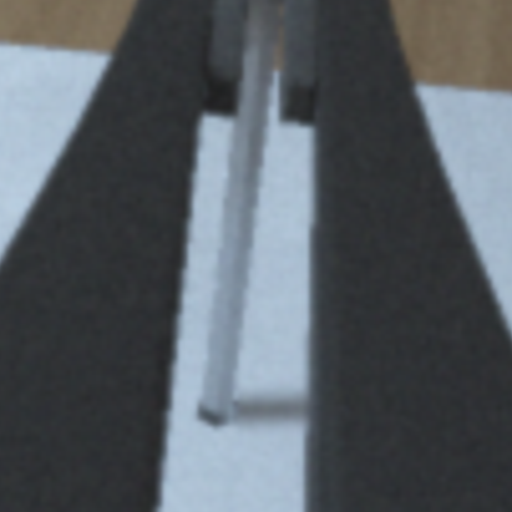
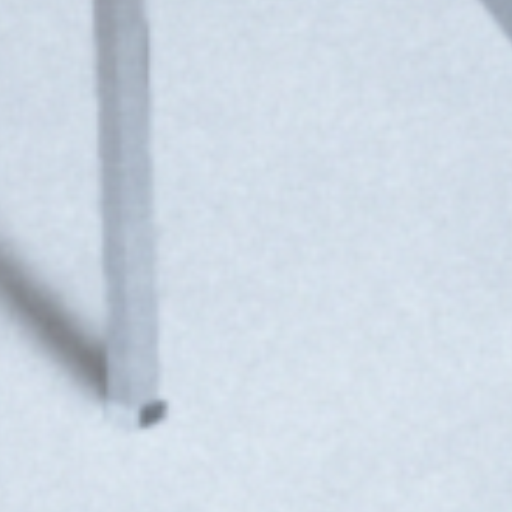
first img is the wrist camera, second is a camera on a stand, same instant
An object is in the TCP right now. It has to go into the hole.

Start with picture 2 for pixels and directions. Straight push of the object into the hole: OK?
Yes. It's lined up and straight, so guide it straight in.
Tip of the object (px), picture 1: [216, 402]
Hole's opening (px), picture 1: [217, 410]
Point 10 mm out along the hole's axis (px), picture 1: [228, 323]
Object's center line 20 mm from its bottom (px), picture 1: [238, 221]
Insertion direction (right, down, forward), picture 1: [-0.12, 0.86, 0.50]
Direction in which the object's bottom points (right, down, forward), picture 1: [-0.12, 0.86, 0.50]
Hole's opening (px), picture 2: [133, 408]
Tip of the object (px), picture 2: [134, 394]
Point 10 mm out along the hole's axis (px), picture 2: [126, 264]
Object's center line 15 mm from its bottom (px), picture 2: [126, 175]
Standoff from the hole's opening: 1.1 mm
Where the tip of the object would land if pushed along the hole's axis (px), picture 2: [135, 410]
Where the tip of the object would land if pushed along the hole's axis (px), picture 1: [215, 411]
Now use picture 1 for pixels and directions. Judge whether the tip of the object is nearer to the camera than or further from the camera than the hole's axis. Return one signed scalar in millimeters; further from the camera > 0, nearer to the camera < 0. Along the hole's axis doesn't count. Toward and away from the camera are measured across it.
-0.1
